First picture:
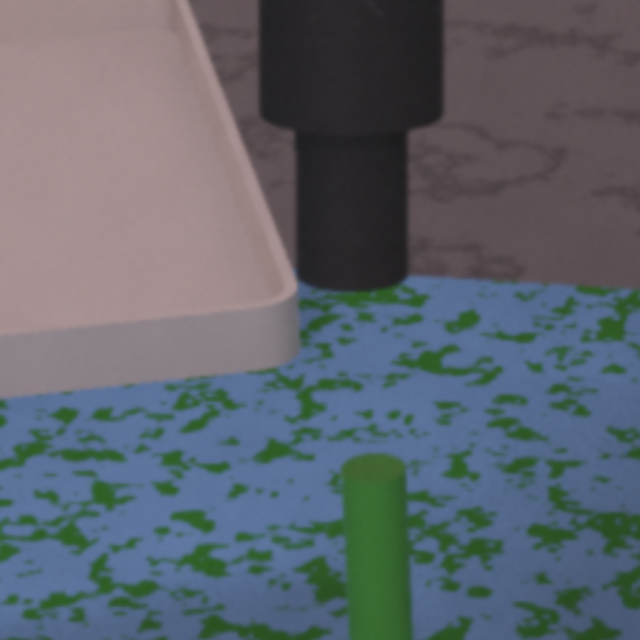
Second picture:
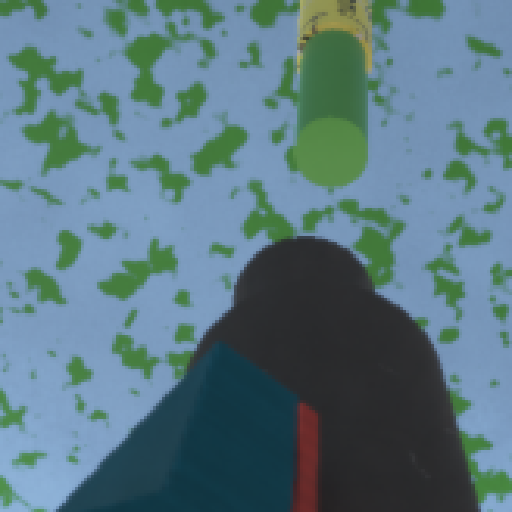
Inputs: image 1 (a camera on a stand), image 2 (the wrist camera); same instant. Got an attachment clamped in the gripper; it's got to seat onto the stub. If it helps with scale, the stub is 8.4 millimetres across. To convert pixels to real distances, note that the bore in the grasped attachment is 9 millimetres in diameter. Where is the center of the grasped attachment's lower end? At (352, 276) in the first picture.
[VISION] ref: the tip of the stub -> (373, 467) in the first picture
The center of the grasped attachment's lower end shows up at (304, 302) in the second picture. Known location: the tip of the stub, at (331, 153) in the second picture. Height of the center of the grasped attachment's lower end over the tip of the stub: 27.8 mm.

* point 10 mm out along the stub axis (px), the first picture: (370, 396)
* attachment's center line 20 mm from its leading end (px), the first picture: (351, 119)
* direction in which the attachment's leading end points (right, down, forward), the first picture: [0.01, 0.99, 0.17]
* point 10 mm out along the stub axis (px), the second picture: (330, 194)
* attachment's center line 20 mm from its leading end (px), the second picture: (314, 399)
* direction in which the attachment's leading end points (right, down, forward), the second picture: [-0.07, -0.59, 0.80]
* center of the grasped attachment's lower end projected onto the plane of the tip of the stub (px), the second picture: (310, 176)
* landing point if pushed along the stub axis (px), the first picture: (361, 480)
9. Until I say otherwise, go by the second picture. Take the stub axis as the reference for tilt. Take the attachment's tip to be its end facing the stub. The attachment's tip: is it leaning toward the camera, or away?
away
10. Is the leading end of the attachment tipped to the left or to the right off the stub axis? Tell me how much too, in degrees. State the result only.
4° left
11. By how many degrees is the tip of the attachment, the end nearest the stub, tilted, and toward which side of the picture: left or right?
4° to the left
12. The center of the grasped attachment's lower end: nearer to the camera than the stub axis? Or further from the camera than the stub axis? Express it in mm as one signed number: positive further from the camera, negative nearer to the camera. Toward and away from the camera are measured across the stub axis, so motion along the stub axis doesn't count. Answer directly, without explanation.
2.9
